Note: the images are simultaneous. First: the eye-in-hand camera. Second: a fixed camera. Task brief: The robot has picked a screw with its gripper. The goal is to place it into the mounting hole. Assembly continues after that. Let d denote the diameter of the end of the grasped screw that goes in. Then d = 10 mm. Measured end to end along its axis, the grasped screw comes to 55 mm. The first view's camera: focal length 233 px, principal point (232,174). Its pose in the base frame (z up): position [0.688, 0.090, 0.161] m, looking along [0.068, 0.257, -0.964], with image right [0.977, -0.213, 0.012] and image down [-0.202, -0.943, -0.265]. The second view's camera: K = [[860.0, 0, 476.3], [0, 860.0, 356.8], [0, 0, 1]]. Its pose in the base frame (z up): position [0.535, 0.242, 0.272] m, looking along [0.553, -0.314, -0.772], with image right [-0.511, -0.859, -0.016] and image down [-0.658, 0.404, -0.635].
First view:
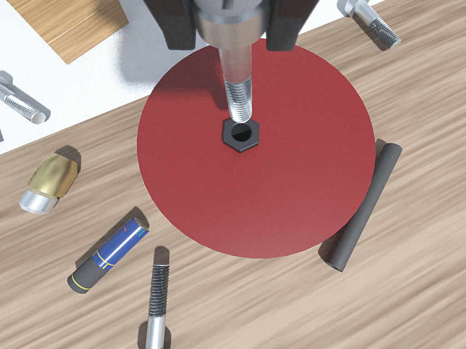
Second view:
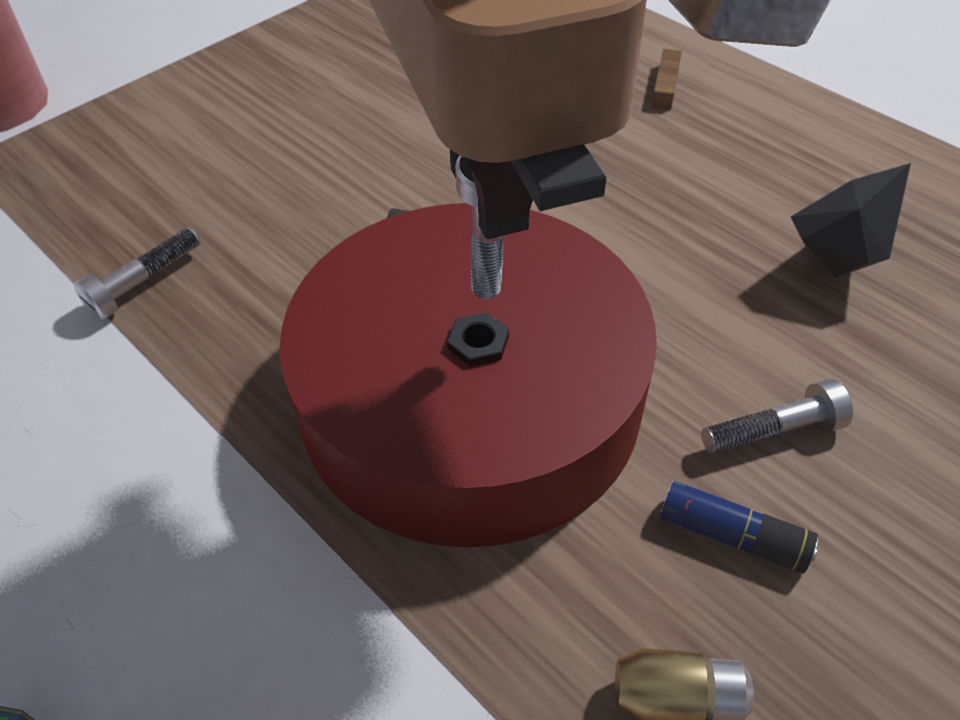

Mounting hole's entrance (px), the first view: (241,131)
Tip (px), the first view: (240,113)
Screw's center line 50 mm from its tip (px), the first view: (231,6)
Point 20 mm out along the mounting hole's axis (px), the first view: (243,112)
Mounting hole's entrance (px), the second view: (478,334)
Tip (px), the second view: (486,288)
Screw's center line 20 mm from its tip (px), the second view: (487,247)
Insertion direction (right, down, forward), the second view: [0.02, 0.64, 0.77]
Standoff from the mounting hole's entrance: 23.6 mm
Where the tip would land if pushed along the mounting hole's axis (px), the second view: (486,335)
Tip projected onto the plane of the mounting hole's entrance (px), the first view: (238,136)
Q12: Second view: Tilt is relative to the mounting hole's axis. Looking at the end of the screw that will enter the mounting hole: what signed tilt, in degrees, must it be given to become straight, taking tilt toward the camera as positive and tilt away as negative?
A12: 5°
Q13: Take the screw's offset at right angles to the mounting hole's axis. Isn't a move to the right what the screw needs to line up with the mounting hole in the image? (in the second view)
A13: No
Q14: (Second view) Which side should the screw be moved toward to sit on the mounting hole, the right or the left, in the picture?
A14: left
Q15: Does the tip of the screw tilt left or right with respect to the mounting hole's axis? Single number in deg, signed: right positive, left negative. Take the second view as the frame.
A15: -1
